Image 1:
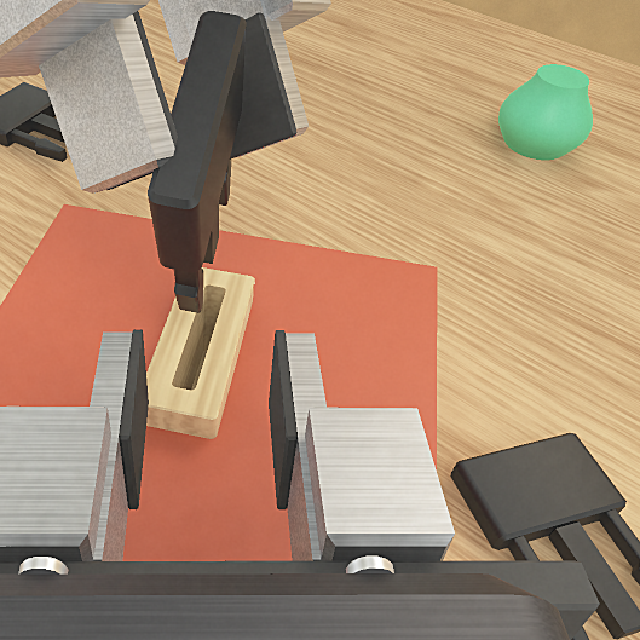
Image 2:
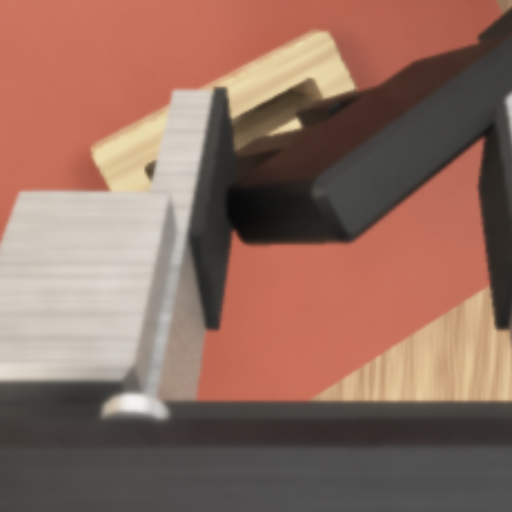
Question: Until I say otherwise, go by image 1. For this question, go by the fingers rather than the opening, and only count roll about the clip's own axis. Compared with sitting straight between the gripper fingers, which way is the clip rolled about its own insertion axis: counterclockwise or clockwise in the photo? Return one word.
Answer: counterclockwise

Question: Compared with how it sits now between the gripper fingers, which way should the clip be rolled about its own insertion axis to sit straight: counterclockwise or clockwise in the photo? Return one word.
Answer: clockwise

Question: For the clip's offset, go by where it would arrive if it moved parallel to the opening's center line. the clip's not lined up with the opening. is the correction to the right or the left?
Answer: to the left

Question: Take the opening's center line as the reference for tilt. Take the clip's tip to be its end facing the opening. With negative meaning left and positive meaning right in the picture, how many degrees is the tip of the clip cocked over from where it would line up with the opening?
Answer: 2°

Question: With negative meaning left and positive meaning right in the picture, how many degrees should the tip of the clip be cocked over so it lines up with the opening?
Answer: -2°

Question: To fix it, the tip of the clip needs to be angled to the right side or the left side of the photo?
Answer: It needs to be angled to the left side.

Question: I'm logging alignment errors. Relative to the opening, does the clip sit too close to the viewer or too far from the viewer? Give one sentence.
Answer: It sits too far from the viewer.

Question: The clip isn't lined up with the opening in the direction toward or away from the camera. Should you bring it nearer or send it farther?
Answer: Nearer

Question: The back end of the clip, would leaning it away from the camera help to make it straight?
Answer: Yes
